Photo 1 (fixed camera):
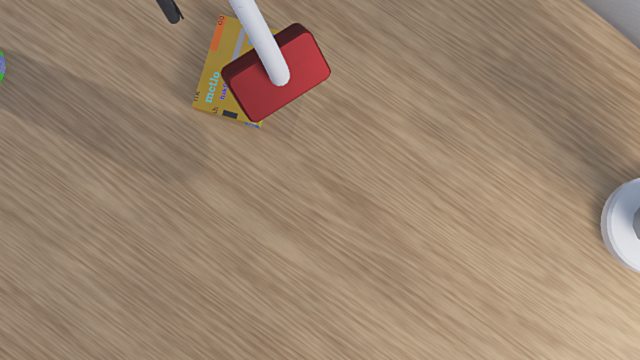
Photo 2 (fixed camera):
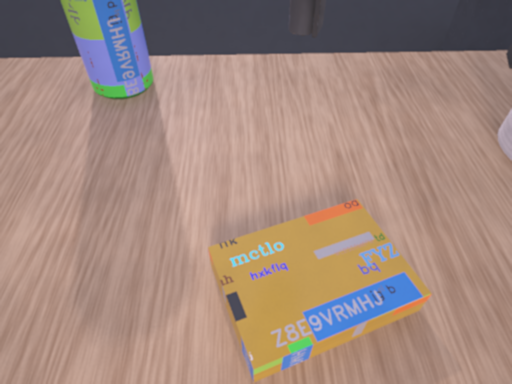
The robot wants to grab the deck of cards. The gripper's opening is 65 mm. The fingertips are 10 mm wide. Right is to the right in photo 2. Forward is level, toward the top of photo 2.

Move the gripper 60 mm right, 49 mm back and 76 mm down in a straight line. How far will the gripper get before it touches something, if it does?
All the way
